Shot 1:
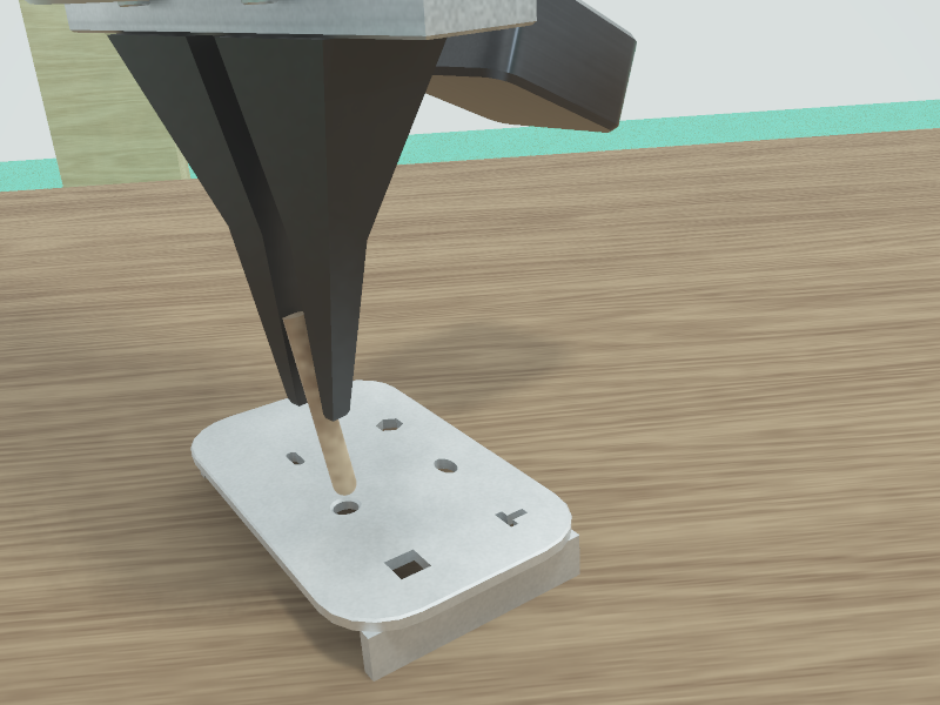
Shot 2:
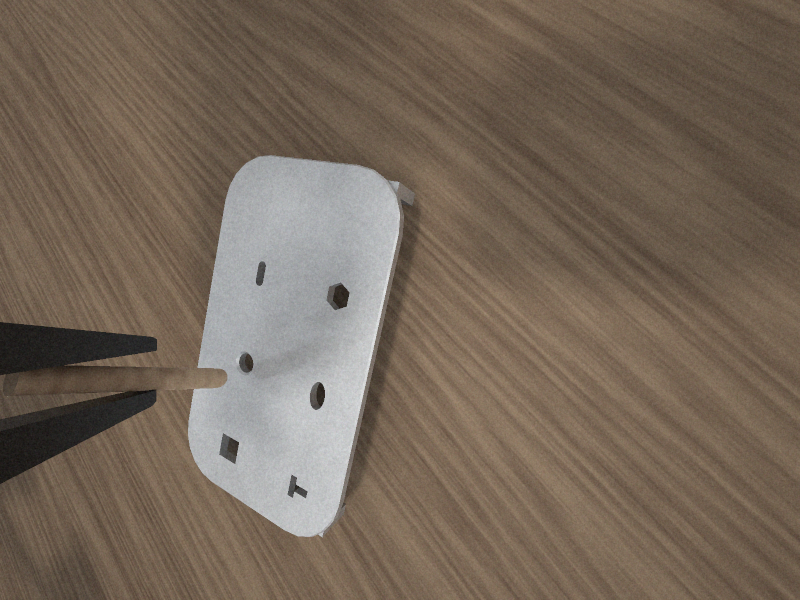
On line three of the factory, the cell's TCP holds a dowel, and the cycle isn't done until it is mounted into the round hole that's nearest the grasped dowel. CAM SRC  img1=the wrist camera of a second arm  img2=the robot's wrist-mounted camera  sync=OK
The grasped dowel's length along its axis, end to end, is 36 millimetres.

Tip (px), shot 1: (347, 494)
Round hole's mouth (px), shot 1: (345, 505)
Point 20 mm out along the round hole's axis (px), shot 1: (334, 416)
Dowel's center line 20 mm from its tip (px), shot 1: (319, 398)
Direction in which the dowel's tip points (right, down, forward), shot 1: [0.23, 0.94, 0.27]
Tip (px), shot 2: (225, 378)
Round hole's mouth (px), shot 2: (244, 363)
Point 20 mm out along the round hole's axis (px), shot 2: (162, 382)
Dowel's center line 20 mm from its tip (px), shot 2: (134, 378)
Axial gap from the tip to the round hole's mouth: 5 mm
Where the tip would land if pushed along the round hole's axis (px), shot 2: (240, 374)
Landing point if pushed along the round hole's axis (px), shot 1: (350, 513)
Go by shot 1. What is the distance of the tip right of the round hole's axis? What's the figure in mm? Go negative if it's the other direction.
1
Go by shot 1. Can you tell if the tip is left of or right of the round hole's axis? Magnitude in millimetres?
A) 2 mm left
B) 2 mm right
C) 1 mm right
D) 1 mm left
C
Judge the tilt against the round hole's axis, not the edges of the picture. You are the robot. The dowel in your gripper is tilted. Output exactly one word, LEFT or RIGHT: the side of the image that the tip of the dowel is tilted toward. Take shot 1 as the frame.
RIGHT
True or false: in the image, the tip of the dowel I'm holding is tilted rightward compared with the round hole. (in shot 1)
True
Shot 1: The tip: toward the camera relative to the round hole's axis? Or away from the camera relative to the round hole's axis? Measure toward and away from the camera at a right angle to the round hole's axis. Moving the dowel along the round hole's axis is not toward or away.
Toward
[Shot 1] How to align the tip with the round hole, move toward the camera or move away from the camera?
Away
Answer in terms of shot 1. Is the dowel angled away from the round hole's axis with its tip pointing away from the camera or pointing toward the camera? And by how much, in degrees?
9° toward
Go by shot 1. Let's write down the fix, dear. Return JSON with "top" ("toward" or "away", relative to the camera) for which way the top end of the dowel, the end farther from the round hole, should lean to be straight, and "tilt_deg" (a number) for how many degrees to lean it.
{"top": "toward", "tilt_deg": 9}
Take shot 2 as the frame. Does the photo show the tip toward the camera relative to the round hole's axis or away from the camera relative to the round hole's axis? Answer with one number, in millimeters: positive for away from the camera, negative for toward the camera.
2
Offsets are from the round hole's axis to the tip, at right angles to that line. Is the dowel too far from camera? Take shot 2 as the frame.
Yes
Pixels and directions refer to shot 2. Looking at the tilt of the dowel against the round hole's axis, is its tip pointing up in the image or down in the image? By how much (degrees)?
12° down
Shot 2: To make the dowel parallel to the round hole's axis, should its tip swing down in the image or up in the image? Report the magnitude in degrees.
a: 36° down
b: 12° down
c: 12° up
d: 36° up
c
